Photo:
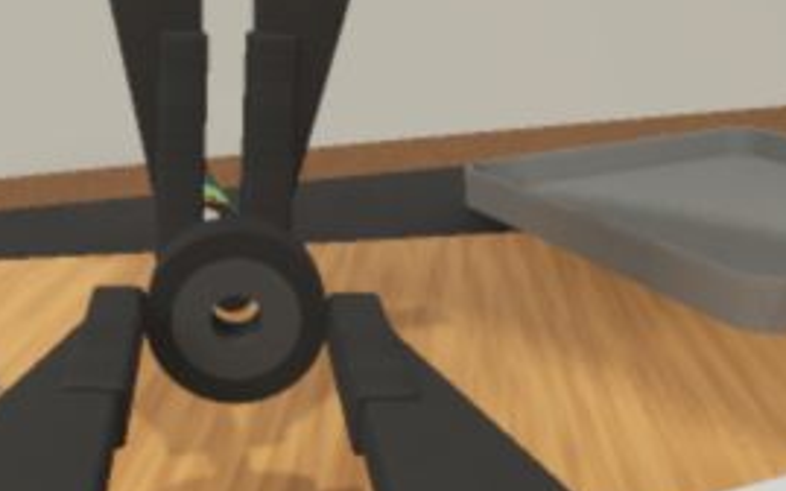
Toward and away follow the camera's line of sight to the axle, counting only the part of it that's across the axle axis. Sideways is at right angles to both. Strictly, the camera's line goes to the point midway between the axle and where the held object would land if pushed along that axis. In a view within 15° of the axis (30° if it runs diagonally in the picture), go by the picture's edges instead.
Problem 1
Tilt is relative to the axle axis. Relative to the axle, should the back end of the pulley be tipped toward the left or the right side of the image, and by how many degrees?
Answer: Toward the right side, 7.2 degrees
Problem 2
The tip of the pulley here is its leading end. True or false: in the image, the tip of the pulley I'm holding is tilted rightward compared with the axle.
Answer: True
